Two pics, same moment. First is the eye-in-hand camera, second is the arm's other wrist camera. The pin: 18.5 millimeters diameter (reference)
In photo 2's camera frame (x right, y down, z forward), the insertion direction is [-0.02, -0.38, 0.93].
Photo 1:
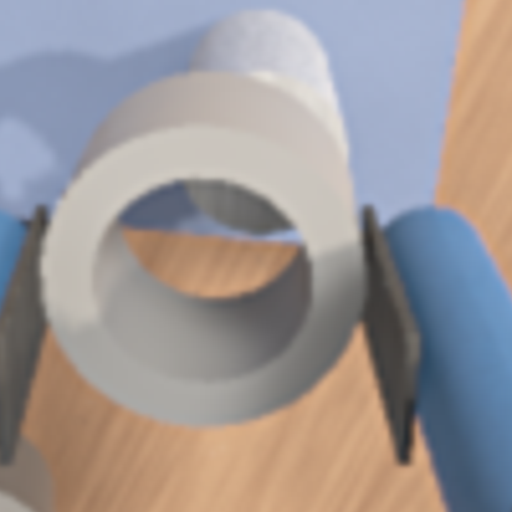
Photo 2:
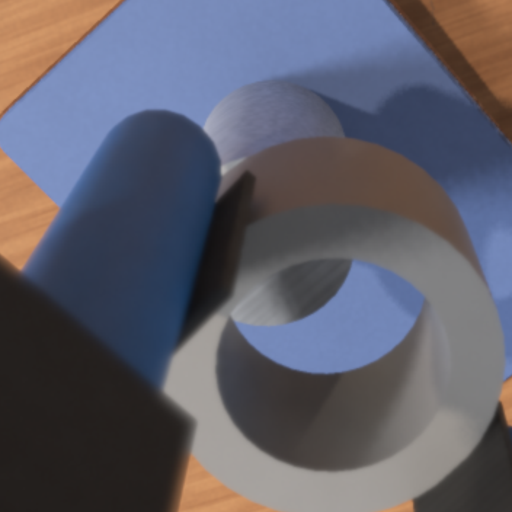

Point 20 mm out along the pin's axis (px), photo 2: (259, 314)

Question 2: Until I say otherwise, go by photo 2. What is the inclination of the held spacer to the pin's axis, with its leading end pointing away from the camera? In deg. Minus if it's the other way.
-1

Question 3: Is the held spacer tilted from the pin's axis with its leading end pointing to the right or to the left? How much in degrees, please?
1° left
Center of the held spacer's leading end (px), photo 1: (212, 208)
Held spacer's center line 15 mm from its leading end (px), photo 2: (331, 342)
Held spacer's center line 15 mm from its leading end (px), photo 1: (205, 261)

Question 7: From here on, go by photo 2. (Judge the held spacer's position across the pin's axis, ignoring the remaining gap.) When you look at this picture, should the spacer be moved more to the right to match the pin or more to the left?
left

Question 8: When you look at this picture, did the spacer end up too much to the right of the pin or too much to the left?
right
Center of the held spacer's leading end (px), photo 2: (325, 281)
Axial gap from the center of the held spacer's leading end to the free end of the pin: 8 mm

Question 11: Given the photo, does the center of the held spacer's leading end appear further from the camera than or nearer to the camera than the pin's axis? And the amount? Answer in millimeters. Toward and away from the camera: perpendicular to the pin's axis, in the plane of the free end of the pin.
1 mm further
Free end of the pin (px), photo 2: (265, 242)
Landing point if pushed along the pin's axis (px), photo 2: (324, 254)
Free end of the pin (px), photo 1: (262, 155)
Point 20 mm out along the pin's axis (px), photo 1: (266, 217)
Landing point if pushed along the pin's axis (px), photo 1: (214, 184)
